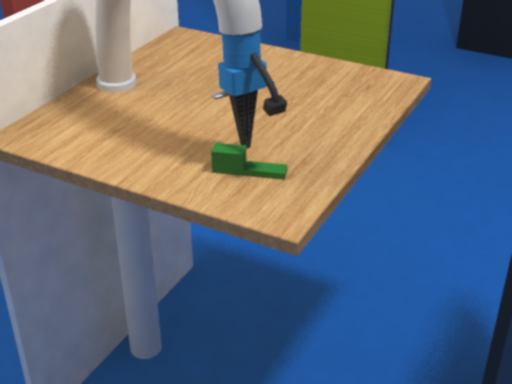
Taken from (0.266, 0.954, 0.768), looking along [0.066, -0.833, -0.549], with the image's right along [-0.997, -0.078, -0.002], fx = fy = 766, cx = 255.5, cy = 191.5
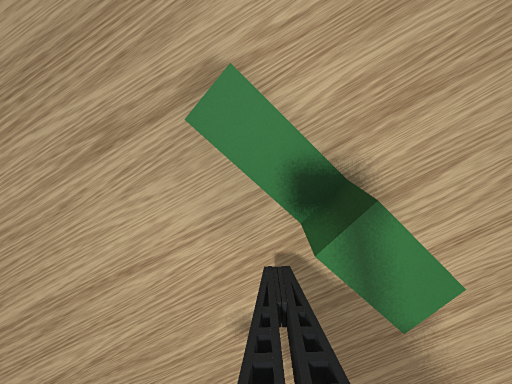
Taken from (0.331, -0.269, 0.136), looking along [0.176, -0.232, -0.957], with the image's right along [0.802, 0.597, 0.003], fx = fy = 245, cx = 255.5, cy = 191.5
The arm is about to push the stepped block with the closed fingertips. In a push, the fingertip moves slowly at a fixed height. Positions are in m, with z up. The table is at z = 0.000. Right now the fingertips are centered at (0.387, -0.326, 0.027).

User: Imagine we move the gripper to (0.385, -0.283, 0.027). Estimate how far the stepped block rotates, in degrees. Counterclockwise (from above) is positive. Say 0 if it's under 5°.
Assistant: -25
